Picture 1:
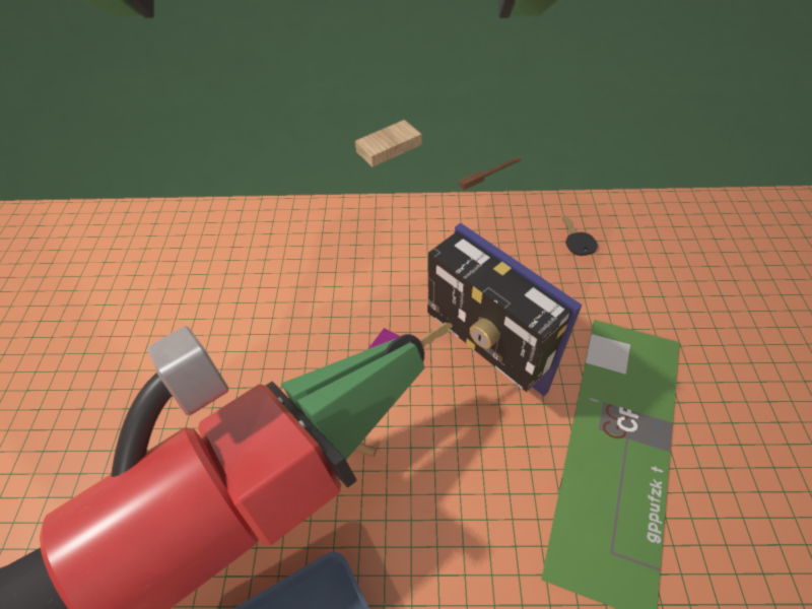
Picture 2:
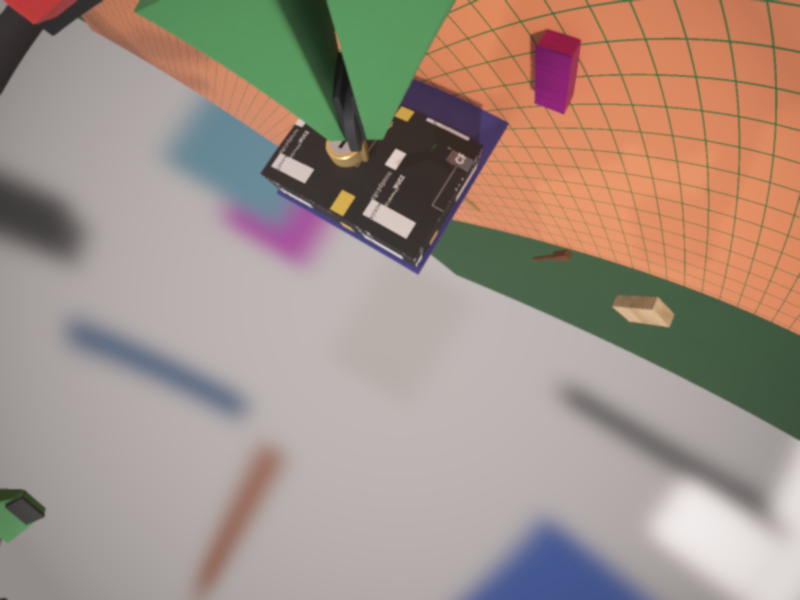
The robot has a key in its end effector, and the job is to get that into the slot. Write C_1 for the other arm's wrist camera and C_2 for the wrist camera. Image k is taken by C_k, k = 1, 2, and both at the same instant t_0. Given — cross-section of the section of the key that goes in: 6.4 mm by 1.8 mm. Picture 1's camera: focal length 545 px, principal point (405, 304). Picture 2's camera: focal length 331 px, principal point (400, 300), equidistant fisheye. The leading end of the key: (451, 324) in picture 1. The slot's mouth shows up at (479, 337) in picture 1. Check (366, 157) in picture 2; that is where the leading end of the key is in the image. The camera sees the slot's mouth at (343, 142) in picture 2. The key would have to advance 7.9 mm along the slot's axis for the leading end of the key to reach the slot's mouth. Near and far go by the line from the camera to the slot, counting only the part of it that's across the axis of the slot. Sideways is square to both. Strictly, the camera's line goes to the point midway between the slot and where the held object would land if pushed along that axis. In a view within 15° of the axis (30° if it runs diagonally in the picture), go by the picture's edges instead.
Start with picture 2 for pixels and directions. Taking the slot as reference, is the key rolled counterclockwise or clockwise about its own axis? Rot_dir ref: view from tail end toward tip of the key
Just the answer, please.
Counterclockwise

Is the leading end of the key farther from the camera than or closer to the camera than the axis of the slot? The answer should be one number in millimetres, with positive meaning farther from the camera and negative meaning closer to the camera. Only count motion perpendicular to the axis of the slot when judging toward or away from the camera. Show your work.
Picture 2: tip at (366, 157), slot at (343, 142)
Picture 1: tip at (451, 324), slot at (479, 337)
Let g be the gap along the axis, d the offset away from picture 2's camera, and s the offset to the right in picture 2
s ≈ 6.1 mm
In picture 2 it looks -9.8 mm out along the axis: 0.55 g + 0.84 d - 0.03 s = -9.8
In picture 1 it looks 7.8 mm out along the axis: 0.89 g + 0.11 d + 0.45 s = 7.8
Solving: g = 7.7 mm, d = -16.5 mm
Answer: -16.5

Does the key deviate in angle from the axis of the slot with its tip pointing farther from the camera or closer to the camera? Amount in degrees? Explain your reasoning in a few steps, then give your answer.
Tip at (366, 157)
30 mm back along its center line: (357, 120)
If it were straight, that would be at (350, 118)
The difference has a component of 5.3 px closer to the camera
At about 2.34 px/mm, that's 5.3 / 2.34 = 2.3 mm
Its tail end leans asin(2.3 / 30) = 4° that way, so its tip points farther from the camera
Answer: Farther, 4°

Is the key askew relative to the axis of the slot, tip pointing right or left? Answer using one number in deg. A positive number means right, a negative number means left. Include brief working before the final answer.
Tip at (366, 157)
30 mm back along its center line: (357, 120)
If it were straight, that would be at (350, 118)
The difference has a component of 5.5 px right
At about 3.04 px/mm, that's 5.5 / 3.04 = 1.8 mm
Its tail end leans asin(1.8 / 30) = 3° that way, so its tip points left
Answer: -3

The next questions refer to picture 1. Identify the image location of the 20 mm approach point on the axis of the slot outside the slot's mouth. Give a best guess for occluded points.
(457, 357)

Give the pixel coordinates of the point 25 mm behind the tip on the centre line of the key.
(419, 346)

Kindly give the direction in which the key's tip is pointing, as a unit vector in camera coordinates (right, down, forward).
[0.79, -0.51, 0.35]

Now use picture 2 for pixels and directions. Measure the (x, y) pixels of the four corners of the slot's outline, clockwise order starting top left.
(345, 135), (349, 137), (341, 148), (337, 147)

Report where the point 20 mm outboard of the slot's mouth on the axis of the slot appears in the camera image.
(332, 119)

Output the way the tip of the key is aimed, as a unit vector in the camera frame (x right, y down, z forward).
[0.00, 0.00, 1.00]

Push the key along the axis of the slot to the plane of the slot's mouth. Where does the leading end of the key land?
(369, 165)

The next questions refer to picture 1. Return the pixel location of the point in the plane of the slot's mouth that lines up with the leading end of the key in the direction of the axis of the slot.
(459, 317)

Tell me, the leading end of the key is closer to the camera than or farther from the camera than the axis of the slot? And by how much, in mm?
Farther, 2.3 mm

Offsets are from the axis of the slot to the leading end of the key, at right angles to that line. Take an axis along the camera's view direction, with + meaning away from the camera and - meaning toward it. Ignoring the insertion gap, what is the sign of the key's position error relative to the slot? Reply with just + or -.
+

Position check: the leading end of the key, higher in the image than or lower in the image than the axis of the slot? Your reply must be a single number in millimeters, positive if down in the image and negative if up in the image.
-17.7

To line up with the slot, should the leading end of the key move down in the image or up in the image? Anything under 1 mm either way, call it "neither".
Down

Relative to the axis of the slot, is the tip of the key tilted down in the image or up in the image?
Down

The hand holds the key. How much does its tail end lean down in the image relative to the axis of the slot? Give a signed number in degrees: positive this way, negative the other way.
-5
